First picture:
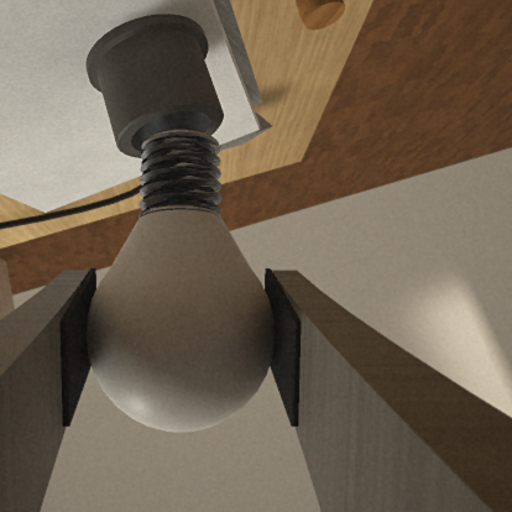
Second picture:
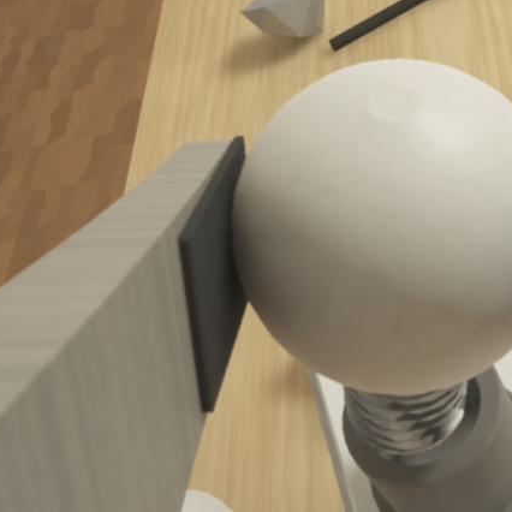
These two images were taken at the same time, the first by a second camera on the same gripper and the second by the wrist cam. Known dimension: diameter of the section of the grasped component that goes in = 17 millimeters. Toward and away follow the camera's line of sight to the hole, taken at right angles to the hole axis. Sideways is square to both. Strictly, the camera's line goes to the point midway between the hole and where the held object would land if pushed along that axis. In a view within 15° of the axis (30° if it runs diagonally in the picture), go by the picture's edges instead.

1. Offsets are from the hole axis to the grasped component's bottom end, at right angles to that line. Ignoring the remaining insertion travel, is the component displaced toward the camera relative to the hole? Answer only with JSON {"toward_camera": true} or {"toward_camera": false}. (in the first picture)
{"toward_camera": true}

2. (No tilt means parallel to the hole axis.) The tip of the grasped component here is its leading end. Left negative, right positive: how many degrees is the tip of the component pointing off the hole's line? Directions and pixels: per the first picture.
16°

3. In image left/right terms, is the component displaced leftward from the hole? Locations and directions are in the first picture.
No
